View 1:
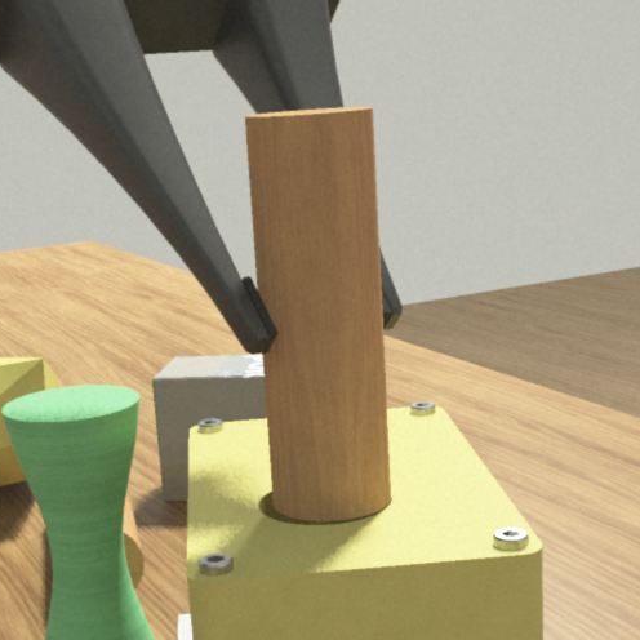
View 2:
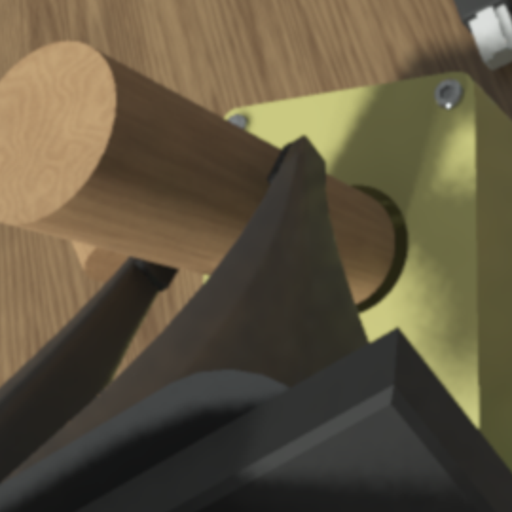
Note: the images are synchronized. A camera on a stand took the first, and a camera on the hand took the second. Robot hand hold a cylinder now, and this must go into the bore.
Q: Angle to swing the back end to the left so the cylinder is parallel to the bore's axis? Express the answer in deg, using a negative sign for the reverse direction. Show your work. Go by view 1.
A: Leading end at (332, 499)
50 mm back along its center line: (317, 262)
If it were straight, that would be at (318, 262)
The difference has a component of 0.3 px to the left
At about 5.03 px/mm, that's 0.3 / 5.03 = 0.1 mm
Its back end leans asin(0.1 / 50) = 0° that way
Answer: 0
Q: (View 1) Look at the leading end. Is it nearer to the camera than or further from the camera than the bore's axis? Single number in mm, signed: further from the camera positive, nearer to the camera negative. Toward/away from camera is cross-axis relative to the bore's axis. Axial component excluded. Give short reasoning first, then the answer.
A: View 1: leading end at (332, 499), bore at (324, 500)
View 2: leading end at (342, 248), bore at (348, 248)
Let g be the gap along the axis, d the offset away from view 1's camera, and s the offset to the right in view 1
s ≈ 1.5 mm
In view 1 it looks 0.1 mm out along the axis: 0.94 g + 0.34 d = 0.1
In view 2 it looks 0.4 mm across the axis (down is positive): 0.95 d + 0.31 s = 0.4
Solving: g = 0.1 mm, d = -0.1 mm
Answer: -0.1
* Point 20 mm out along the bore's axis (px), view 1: (319, 409)
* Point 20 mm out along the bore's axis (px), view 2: (297, 228)
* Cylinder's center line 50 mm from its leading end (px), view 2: (188, 188)
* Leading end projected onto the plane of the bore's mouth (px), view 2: (342, 248)
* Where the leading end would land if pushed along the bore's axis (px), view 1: (332, 500)
